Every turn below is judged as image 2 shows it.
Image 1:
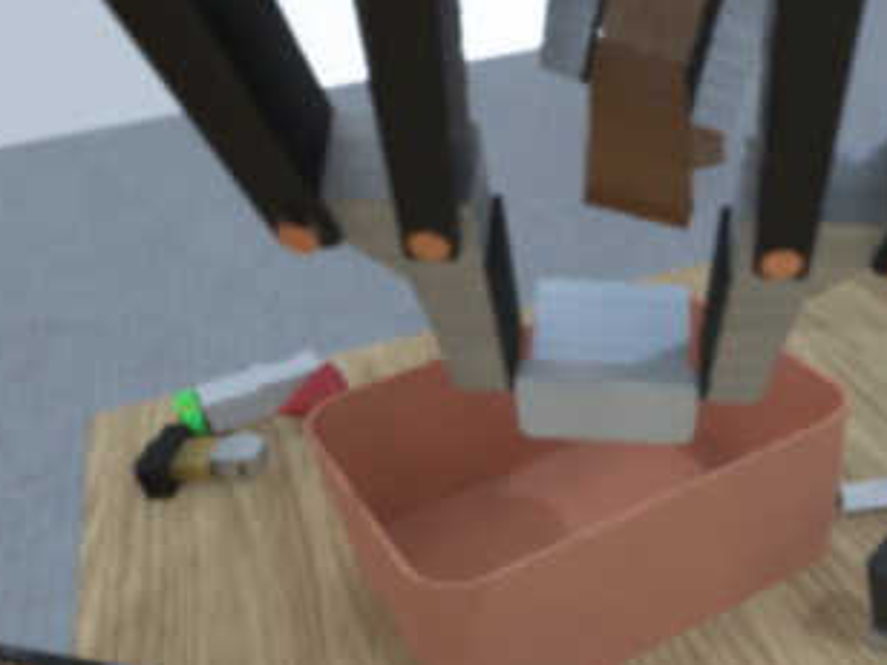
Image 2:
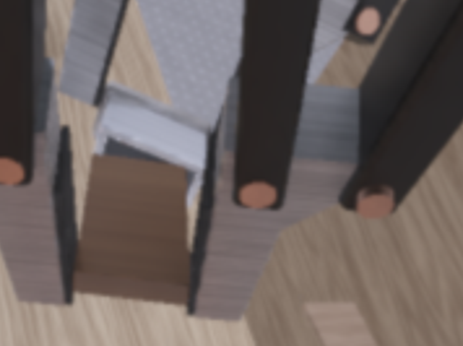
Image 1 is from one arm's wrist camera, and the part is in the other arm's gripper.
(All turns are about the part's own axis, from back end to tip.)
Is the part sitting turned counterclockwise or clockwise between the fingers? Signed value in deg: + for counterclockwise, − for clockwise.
-2.9
